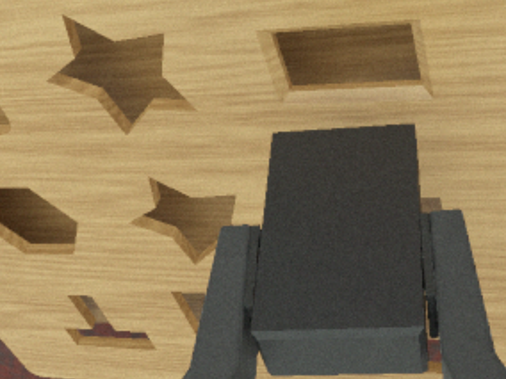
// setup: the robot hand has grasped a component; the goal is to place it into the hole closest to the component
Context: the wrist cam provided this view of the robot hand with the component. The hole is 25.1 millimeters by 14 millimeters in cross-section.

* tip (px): (347, 149)
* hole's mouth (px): (345, 65)
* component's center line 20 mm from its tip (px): (344, 244)
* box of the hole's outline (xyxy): [268, 29, 421, 97]
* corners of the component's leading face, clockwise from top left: (279, 131), (409, 123), (413, 166), (290, 173)
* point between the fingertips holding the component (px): (343, 241)
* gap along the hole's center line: 10.8 mm
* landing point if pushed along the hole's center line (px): (357, 107)
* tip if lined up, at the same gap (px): (334, 106)

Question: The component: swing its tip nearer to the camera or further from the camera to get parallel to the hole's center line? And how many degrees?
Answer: 1 deg further

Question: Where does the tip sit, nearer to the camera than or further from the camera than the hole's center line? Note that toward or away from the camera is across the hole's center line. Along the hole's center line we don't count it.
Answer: further

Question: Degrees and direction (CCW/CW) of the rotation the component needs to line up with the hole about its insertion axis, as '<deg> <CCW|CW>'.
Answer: 5 CCW

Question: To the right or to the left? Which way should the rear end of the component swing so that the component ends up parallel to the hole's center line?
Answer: left

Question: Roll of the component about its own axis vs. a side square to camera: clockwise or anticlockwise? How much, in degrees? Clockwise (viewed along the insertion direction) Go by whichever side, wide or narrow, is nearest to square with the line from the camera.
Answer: 8 deg anticlockwise

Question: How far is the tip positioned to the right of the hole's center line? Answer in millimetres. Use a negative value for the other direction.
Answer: 3.9
